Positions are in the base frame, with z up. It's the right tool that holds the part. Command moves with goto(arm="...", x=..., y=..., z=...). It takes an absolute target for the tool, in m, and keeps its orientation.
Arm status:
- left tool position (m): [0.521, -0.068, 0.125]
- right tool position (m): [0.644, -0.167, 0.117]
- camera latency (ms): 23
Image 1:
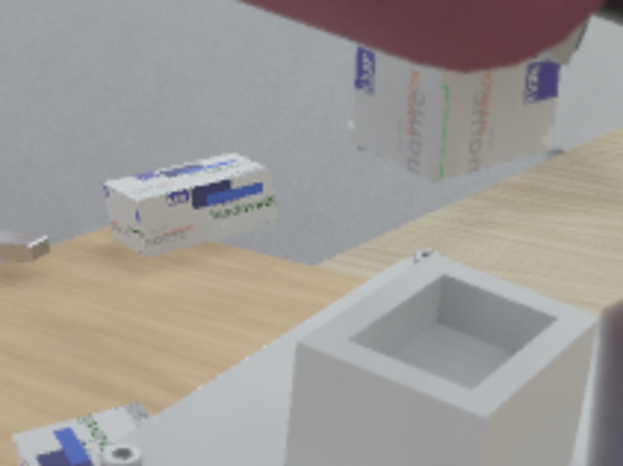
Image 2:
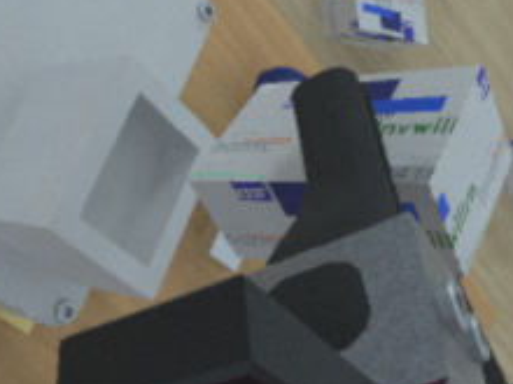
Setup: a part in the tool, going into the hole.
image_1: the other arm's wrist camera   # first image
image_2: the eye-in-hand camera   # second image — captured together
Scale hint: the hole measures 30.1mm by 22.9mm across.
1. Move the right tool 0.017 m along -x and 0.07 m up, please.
goto(arm="right", x=0.627, y=-0.167, z=0.187)
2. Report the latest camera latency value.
23 ms
